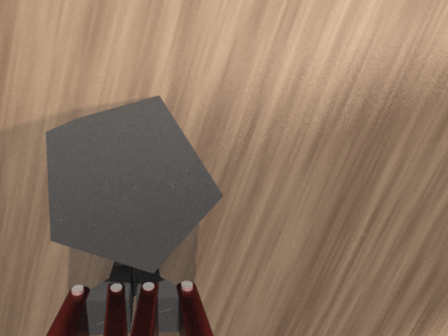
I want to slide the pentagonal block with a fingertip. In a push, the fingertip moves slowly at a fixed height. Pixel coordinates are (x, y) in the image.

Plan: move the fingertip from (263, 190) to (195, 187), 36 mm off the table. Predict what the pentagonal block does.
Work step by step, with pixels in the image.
In the image, it goes mostly left.
The center of mass is at (131, 174). Projected to the push's height, it's at (129, 184).
The push's line passes through the center of mass.
Pushing left, through the center of mass, slides it with almost no turn.
Answer: It slides along with almost no turn.
